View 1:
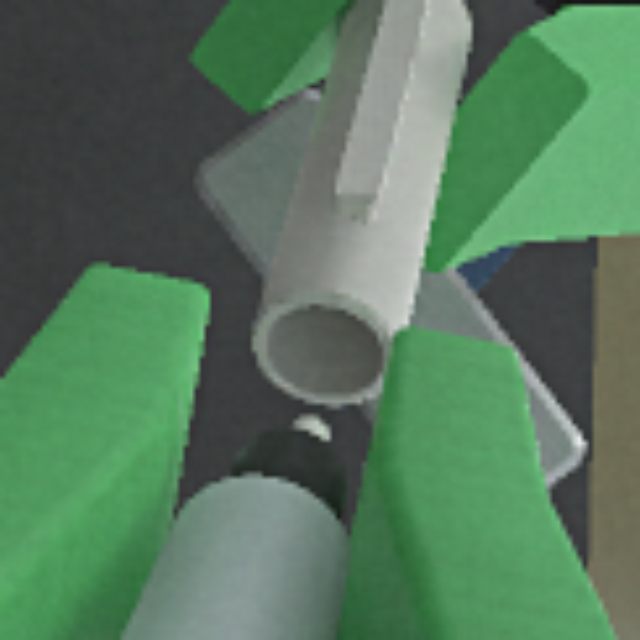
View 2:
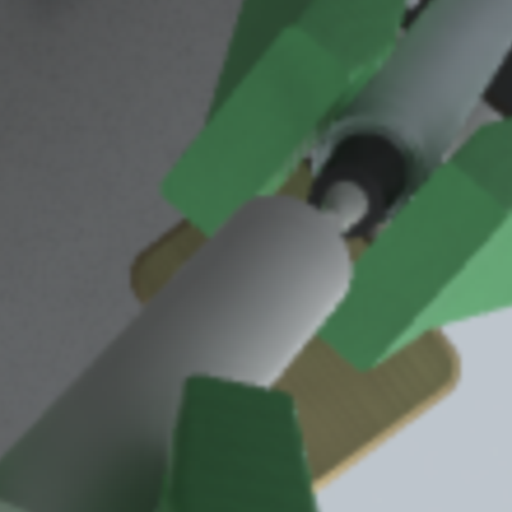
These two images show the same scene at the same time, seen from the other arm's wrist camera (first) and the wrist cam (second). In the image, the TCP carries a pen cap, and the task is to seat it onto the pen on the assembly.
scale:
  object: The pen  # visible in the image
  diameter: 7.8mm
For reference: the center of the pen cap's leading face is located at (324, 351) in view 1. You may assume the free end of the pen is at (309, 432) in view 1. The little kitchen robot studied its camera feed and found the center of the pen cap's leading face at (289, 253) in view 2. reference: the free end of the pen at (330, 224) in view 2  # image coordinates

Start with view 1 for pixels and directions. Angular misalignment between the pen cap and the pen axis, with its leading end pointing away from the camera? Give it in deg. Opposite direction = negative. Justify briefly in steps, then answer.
Leading end at (324, 351)
30 mm back along its center line: (386, 110)
If it were straight, that would be at (384, 202)
The difference has a component of 91.7 px toward the camera
At about 11.42 px/mm, that's 91.7 / 11.42 = 8.0 mm
Its tail end leans asin(8.0 / 30) = 15° that way, so its leading end points away from the camera
=> 15
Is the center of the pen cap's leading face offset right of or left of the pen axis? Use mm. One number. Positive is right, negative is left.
-1.0
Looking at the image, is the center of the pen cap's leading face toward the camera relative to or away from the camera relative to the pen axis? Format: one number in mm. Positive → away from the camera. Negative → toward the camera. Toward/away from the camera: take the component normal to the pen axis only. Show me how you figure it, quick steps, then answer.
Leading end at (324, 351), pen at (309, 432)
Gap along the axis ≈ 20.8 mm
Pushed straight on, it lands at (271, 486)
Its miss has a component of 63.3 px away from the camera
Scale that way ≈ 13.86 px/mm
Offset = 63.3 / 13.86 = 4.6 mm
=> 4.6
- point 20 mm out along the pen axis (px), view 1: (357, 307)
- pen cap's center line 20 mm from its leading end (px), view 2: (171, 387)
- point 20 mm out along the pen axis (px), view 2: (275, 302)
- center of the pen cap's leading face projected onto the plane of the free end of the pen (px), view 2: (345, 176)
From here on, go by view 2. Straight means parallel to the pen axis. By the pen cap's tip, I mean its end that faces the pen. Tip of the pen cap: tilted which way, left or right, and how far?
11° to the right
